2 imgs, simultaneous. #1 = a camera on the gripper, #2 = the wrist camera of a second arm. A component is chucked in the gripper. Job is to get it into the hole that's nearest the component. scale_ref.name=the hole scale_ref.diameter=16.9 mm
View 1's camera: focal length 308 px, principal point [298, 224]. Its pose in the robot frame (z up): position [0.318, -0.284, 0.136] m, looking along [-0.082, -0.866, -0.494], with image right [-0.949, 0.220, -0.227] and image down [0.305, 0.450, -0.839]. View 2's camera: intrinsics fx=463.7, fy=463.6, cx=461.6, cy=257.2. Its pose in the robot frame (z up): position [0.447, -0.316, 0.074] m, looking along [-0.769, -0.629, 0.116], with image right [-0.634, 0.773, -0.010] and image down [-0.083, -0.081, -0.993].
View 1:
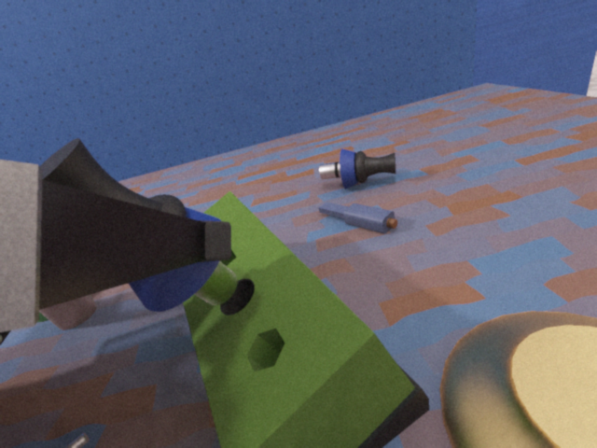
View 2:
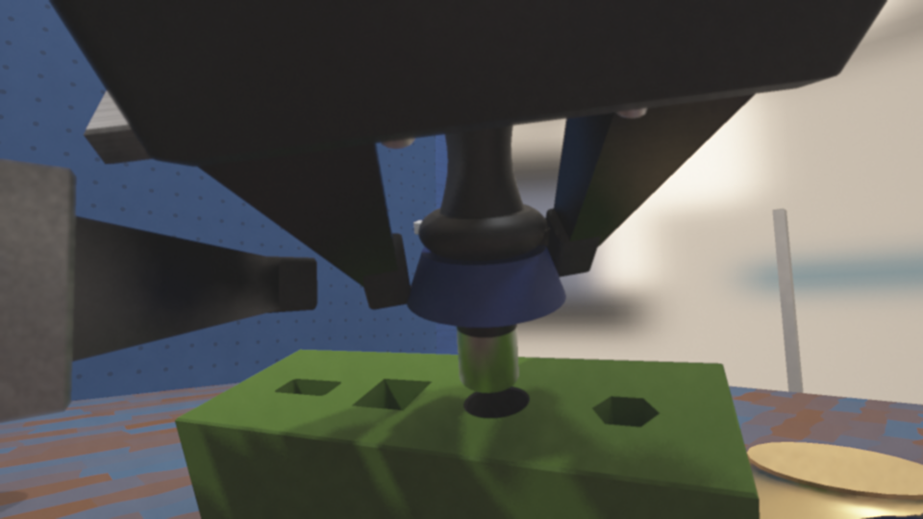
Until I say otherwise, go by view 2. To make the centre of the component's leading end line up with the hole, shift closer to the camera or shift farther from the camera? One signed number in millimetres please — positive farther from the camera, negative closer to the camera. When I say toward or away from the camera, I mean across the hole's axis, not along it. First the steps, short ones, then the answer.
View 2: tip at [488, 377], hole at [496, 401]
View 1: tip at [222, 288], hole at [237, 296]
Let g be the gap along the axis, d the offset away from view 2's camera, and s the offset to the right in view 2
s ≈ -1.1 mm
In view 2 it looks 6.2 mm out along the axis: 0.89 g + 0.46 d = 6.2
In view 1 it looks 1.6 mm across the axis (down is positive): -0.98 d - 0.2 s = 1.6
Solving: g = 7.7 mm, d = -1.4 mm
So: +1.4

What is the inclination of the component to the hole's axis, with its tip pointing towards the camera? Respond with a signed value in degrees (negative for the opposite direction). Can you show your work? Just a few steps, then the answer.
If it were straight, the component would be seen about 65° from end-on
It's seen about 60° from end-on
Its back end leans 65 - 60 = 5° closer to the camera, so its tip points farther from the camera
So: -5

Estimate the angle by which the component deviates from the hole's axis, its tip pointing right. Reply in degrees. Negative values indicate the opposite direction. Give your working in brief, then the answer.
Tip at [488, 377]
50 mm back along its center line: [480, 188]
If it were straight, that would be at [462, 189]
The difference has a component of 17.6 px right
At about 4.14 px/mm, that's 17.6 / 4.14 = 4.3 mm
Its back end leans asin(4.3 / 50) = 5° that way, so its tip points left
So: -5

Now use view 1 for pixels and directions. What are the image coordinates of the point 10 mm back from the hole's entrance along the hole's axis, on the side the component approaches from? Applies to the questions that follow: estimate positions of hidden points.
[222, 283]

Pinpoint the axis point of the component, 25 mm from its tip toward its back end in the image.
[179, 257]

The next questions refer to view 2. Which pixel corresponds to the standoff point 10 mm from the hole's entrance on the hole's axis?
[491, 366]

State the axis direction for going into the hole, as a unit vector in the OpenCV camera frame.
[0.14, 0.98, 0.17]

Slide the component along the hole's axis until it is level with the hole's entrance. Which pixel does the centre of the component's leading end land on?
[492, 404]

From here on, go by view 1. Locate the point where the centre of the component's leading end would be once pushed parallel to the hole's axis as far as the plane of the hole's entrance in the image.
[233, 298]
